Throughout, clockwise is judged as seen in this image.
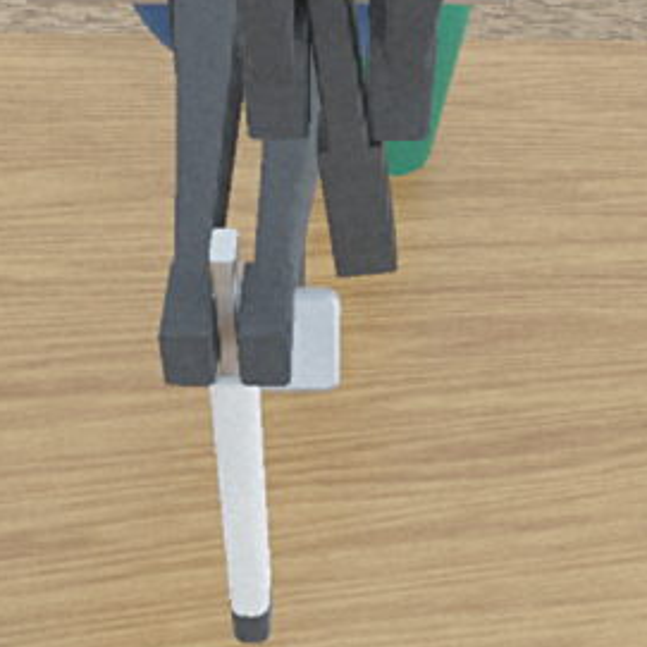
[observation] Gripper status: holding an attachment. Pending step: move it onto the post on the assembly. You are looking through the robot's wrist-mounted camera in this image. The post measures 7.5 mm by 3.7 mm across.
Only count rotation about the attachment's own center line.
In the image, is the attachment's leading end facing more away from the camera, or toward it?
away
